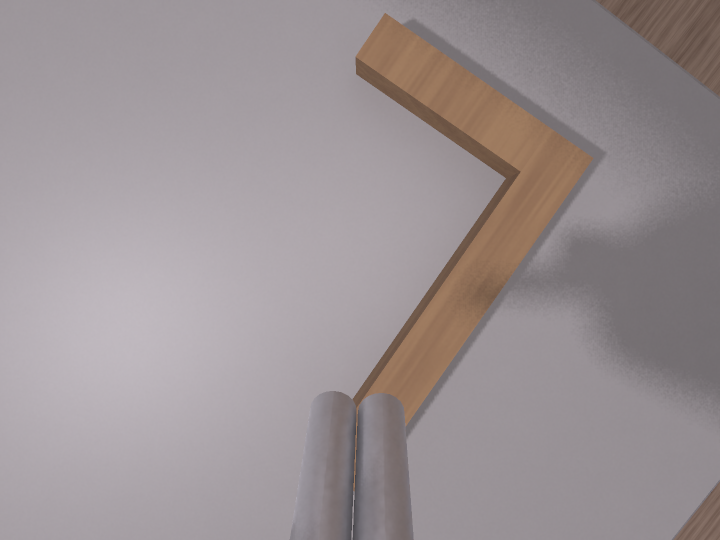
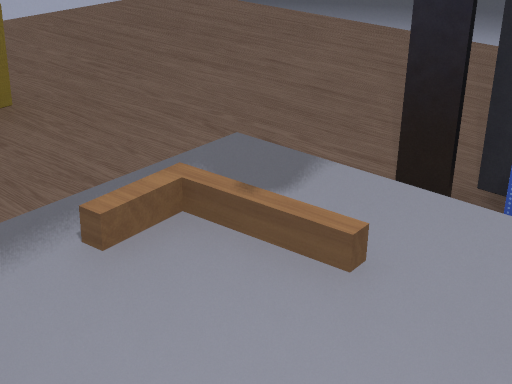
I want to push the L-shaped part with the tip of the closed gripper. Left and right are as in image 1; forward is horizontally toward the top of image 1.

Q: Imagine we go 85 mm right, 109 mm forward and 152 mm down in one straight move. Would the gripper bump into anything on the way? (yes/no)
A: no
